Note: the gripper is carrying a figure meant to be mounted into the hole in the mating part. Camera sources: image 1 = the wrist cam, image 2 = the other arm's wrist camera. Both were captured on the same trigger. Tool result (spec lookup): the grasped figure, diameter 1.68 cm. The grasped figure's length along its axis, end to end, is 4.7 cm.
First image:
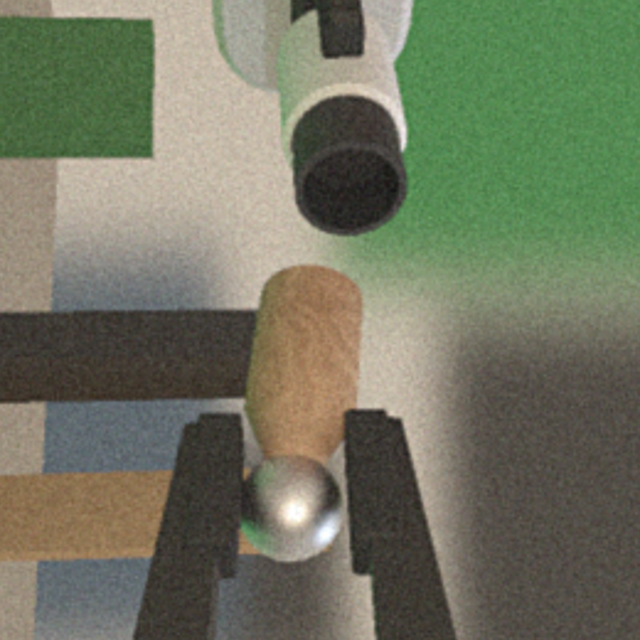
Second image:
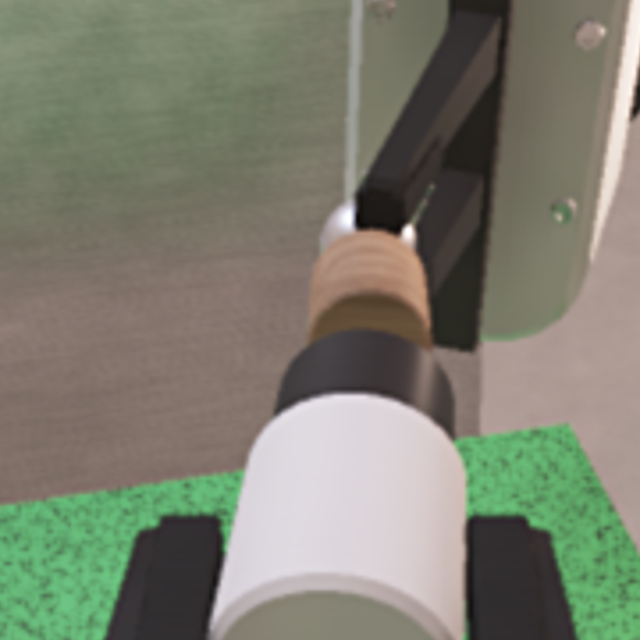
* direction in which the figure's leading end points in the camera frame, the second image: [0.01, 0.55, -0.84]
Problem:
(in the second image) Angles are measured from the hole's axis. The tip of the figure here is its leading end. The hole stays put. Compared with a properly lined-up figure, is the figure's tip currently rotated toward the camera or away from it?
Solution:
The tip is rotated 8° toward the camera.
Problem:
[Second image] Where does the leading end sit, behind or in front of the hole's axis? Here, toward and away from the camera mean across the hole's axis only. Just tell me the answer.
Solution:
behind
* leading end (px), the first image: (312, 299)
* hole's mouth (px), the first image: (351, 191)
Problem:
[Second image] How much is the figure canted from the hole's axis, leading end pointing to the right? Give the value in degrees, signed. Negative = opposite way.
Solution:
3
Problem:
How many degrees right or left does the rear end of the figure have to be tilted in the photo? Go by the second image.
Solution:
3° right.
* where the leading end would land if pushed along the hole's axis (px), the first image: (303, 198)
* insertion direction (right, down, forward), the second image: [-0.07, 0.66, -0.75]
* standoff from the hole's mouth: 26.0 mm
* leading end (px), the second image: (369, 348)
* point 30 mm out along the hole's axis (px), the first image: (366, 309)
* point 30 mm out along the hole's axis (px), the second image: (382, 277)
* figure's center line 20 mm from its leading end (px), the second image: (368, 292)
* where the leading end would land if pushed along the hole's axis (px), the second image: (353, 465)
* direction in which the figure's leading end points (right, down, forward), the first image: [0.08, -0.84, 0.53]
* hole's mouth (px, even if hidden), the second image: (366, 406)
